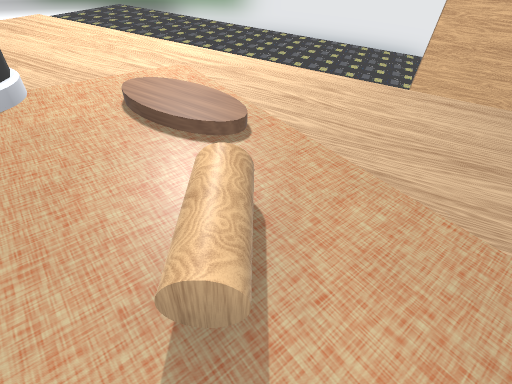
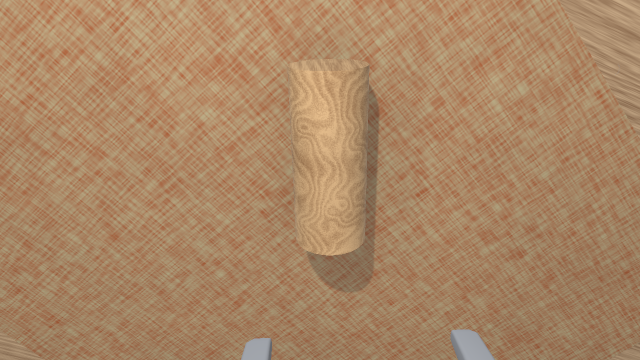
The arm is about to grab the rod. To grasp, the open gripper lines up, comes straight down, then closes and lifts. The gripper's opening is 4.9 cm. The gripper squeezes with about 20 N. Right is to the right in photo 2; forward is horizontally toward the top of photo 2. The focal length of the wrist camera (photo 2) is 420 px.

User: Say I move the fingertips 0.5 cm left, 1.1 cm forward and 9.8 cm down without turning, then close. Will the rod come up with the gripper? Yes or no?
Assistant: No

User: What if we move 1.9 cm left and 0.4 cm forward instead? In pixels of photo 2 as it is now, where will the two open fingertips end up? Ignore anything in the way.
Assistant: [199, 331] and [381, 323]

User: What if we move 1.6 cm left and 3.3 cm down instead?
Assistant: [233, 270] and [375, 264]
